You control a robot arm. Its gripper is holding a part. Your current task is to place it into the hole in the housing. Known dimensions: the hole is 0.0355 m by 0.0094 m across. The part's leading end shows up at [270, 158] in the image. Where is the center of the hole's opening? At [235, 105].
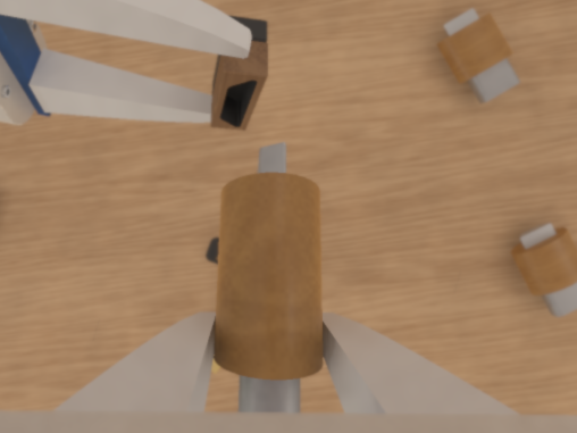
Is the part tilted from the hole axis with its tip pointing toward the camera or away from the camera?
Toward
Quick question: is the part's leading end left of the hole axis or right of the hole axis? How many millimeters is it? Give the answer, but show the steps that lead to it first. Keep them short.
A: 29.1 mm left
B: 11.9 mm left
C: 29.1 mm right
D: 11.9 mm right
Tip at [270, 158], hole at [235, 105]
Gap along the axis ≈ 26.3 mm
Pushed straight in, it lands at [269, 86]
Its miss has a component of 33.5 px right
Scale that way ≈ 2.82 px/mm
Offset = 33.5 / 2.82 = 11.9 mm
Final answer: D
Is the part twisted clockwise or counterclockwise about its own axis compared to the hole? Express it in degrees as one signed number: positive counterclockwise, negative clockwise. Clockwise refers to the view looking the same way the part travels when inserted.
+10
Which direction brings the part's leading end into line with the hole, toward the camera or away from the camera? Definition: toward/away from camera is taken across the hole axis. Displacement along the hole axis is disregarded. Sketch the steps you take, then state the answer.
Tip at [270, 158], hole at [235, 105]
Gap along the axis ≈ 26.3 mm
Pushed straight in, it lands at [269, 86]
Its miss has a component of 18.9 px toward the camera
Scale that way ≈ 1.47 px/mm
Offset = 18.9 / 1.47 = 12.9 mm
Final answer: Away
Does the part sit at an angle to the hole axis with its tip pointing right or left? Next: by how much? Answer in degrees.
Right, 1°
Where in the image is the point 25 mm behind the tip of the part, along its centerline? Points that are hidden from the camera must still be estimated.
[268, 237]
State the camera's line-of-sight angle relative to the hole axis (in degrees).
60°
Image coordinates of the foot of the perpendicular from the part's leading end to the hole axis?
[234, 172]
